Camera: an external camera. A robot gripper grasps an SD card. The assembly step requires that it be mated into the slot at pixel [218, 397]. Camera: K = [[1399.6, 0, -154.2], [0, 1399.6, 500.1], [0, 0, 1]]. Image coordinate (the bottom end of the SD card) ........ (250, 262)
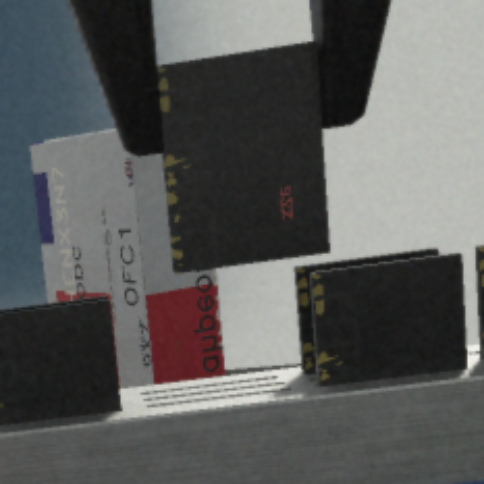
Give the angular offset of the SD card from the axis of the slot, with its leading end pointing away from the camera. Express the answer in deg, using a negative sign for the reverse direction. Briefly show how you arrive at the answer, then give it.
If it were straight, the SD card would be seen about 85° from end-on
It's seen about 84° from end-on
Its back end leans 85 - 84 = 1° nearer to the camera, so its leading end points further from the camera
Answer: 1
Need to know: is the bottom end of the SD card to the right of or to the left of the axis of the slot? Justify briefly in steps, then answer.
Leading end at (250, 262), slot at (218, 397)
Gap along the axis ≈ 23.5 mm
Pushed straight in, it lands at (262, 408)
Its miss has a component of 42.6 px to the right
Scale that way ≈ 6.22 px/mm
Offset = 42.6 / 6.22 = 6.8 mm
Answer: Right
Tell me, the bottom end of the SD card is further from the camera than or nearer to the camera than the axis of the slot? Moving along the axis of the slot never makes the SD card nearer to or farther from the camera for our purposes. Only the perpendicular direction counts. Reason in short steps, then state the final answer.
Leading end at (250, 262), slot at (218, 397)
Gap along the axis ≈ 23.5 mm
Pushed straight in, it lands at (262, 408)
Its miss has a component of 14.8 px nearer to the camera
Scale that way ≈ 1.1 px/mm
Offset = 14.8 / 1.1 = 13.5 mm
Answer: Nearer
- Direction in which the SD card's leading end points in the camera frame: [0.15, 0.96, 0.24]
